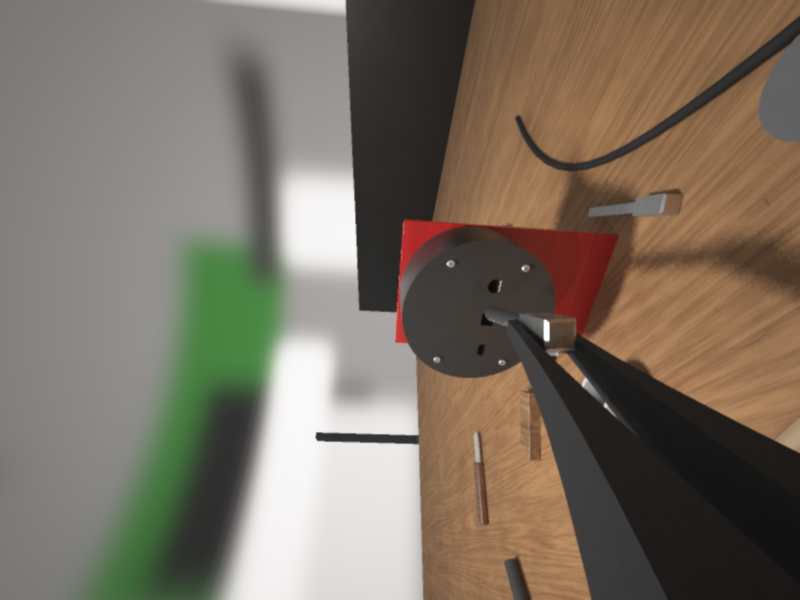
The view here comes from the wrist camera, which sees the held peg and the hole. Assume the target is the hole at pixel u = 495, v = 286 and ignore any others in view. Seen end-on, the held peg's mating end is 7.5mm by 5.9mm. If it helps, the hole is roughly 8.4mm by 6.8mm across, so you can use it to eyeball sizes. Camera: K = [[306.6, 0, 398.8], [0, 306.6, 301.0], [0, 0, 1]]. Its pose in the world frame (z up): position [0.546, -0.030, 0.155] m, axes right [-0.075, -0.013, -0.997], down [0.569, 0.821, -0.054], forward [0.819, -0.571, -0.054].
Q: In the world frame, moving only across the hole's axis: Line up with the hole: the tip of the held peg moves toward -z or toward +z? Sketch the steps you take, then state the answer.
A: Move to the right ≈ 5.7 mm, along [-0.06, -0.04, -1.00]
Move toward the bottom of the picture ≈ -9.0 mm, along [0.86, 0.51, -0.07]
z: 5.7 × -1.0 + -9.0 × -0.07 = -5.1 mm
Answer: -z

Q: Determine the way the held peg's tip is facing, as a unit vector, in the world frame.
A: [0.78, -0.63, -0.01]

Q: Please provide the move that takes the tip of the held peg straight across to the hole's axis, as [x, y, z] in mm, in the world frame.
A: [-8.1, -4.8, -5.1]

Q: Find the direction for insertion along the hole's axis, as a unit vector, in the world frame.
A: [0.51, -0.86, 0.00]

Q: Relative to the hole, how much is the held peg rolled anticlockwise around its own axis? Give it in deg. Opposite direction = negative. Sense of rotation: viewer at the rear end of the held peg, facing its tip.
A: +5

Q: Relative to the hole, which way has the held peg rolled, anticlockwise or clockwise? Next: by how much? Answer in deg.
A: 5° anticlockwise

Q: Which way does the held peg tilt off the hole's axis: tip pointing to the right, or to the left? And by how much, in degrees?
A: 1° left

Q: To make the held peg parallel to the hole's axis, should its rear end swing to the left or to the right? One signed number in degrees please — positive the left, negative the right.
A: +1

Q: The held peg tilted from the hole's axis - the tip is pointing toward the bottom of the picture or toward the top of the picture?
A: Down

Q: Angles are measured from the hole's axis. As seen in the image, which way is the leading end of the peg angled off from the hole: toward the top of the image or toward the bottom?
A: bottom

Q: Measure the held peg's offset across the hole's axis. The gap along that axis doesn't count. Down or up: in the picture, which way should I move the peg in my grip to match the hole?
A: up

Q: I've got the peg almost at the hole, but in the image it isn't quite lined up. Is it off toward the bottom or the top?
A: bottom

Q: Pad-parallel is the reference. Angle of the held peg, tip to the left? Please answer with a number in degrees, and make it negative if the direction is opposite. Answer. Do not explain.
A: +2

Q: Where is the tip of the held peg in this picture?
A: (491, 313)

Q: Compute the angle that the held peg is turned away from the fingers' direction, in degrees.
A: 19

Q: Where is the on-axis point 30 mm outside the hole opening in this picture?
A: (514, 309)

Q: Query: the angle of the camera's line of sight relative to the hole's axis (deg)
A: 28

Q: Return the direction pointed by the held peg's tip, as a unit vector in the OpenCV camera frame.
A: [-0.05, -0.07, 1.00]

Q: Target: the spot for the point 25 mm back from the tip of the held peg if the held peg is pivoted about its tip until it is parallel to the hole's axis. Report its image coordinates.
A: (508, 337)

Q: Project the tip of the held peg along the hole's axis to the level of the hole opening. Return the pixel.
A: (483, 301)
